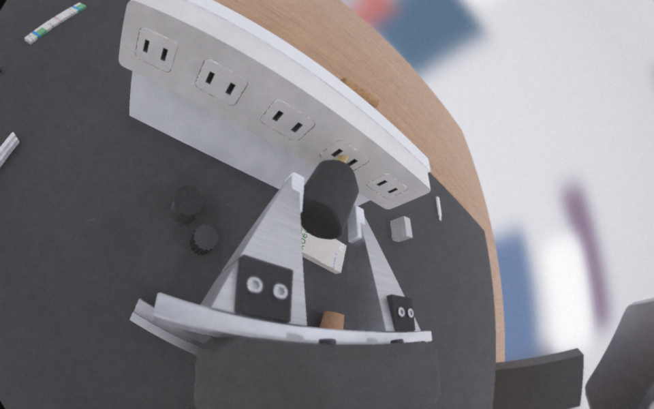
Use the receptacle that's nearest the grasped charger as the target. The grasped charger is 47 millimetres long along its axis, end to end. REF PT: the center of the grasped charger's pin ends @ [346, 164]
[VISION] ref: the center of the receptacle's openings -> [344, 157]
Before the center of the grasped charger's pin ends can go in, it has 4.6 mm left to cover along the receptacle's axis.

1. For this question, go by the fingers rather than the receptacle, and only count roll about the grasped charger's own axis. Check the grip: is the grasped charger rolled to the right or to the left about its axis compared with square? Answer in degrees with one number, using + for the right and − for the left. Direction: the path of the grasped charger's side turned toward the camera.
+30

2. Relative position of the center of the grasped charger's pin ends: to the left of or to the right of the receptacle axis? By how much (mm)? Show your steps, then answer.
Tip at [346, 164], receptacle at [344, 157]
Gap along the axis ≈ 4.6 mm
Pushed straight in, it lands at [346, 159]
Its miss has a component of 2.1 px to the right
Scale that way ≈ 1.6 px/mm
Offset = 2.1 / 1.6 = 1.3 mm
=> 1.3 mm right

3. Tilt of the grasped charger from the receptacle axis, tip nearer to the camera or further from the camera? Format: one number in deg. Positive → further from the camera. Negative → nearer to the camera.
+13

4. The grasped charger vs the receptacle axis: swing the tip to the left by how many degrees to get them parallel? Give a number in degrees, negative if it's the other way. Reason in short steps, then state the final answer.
Tip at [346, 164]
30 mm back along its center line: [329, 196]
If it were straight, that would be at [343, 207]
The difference has a component of 14.8 px to the left
At about 1.87 px/mm, that's 14.8 / 1.87 = 7.9 mm
Its tail end leans asin(7.9 / 30) = 15° that way, so its tip points to the right
=> +15

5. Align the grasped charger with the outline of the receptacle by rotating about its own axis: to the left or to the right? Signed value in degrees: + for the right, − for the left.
-30

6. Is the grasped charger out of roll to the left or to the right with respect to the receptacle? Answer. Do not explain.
right

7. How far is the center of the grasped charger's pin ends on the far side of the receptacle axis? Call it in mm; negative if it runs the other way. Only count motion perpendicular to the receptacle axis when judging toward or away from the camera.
+1.1

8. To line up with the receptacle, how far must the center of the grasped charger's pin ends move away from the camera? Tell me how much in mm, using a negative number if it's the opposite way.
-1.1
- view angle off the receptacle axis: 48 deg
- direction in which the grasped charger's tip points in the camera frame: [0.35, -0.68, 0.64]
